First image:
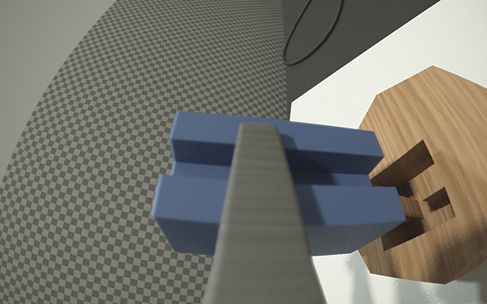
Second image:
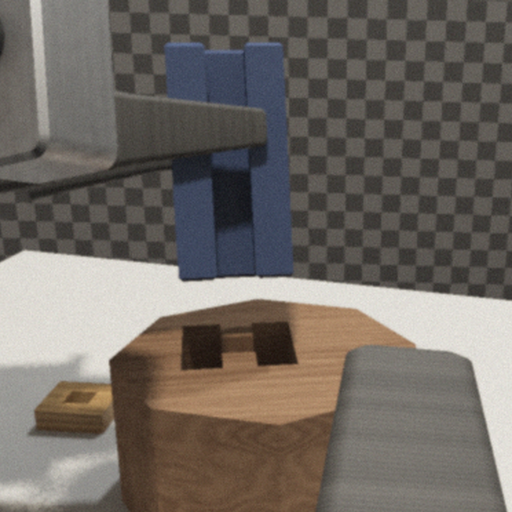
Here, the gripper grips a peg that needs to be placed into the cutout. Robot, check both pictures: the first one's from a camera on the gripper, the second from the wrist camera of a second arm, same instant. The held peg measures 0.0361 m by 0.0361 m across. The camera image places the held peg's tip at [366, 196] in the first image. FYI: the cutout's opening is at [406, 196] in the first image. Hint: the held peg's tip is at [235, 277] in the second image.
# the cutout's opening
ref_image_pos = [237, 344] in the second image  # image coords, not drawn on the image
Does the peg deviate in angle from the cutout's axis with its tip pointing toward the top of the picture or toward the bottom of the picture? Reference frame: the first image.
Up
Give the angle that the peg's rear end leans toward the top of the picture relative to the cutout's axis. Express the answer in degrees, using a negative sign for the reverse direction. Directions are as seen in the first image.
-11
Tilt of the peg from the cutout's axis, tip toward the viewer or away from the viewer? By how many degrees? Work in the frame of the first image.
Toward, 13 degrees
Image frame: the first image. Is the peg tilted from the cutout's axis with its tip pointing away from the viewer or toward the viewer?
Toward
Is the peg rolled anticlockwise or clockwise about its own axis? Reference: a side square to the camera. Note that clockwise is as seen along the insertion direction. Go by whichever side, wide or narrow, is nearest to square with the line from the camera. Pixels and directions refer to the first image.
Anticlockwise
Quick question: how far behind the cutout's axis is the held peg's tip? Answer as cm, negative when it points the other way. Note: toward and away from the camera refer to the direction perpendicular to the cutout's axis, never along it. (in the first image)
0.5
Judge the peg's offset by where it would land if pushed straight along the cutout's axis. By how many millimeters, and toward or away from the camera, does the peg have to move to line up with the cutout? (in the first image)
5 mm toward the camera.
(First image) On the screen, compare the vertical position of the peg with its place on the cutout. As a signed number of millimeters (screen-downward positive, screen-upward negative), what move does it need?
-4 mm
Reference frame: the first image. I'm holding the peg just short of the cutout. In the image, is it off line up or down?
down
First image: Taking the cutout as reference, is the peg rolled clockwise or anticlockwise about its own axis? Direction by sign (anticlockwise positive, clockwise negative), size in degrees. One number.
0
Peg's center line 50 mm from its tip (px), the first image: [239, 192]
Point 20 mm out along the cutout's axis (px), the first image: [381, 190]
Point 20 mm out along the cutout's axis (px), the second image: [235, 288]
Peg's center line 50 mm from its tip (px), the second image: [227, 125]
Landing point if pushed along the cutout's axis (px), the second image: [237, 337]
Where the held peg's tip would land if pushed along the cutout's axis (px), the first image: [395, 203]
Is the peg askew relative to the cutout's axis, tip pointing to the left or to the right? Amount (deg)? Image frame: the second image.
Right, 1 degree
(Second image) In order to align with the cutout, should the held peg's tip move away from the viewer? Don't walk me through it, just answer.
No
